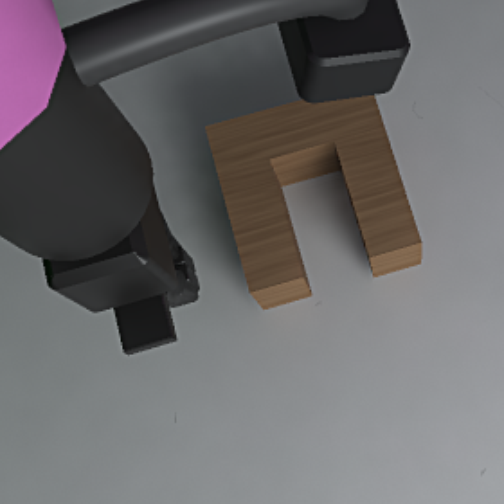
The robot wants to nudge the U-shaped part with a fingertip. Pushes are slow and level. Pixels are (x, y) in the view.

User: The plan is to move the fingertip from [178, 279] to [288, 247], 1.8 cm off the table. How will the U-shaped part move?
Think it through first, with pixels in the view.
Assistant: In the view, it goes mostly right.
The center of mass is at [313, 188].
The push's line passes below the center of mass.
Pushing right, below the center of mass, turns it counterclockwise.
Answer: It slides, and turns counterclockwise by about 15° (seen from above).
